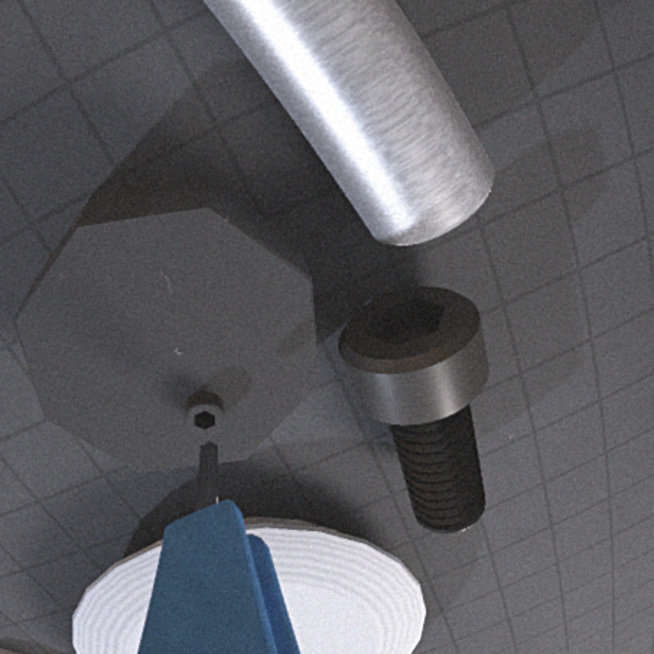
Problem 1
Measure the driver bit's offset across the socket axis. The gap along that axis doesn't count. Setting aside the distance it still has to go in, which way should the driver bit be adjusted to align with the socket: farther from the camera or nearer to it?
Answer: Nearer
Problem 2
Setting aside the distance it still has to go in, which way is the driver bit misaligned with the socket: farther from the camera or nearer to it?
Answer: Farther
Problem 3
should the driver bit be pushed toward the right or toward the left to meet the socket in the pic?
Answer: toward the left
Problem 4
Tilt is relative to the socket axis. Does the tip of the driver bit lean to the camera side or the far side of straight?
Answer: It leans to the far side, by 10°.
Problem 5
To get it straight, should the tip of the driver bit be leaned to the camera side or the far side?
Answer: Lean it 10° to the camera side.
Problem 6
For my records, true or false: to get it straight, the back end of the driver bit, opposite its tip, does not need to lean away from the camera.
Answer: False
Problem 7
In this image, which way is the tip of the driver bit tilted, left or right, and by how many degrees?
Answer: Right, 2 degrees
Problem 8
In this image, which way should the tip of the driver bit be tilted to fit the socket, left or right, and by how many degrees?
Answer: Left, 2 degrees
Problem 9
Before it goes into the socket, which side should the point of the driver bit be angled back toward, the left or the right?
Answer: It should be angled back toward the left.
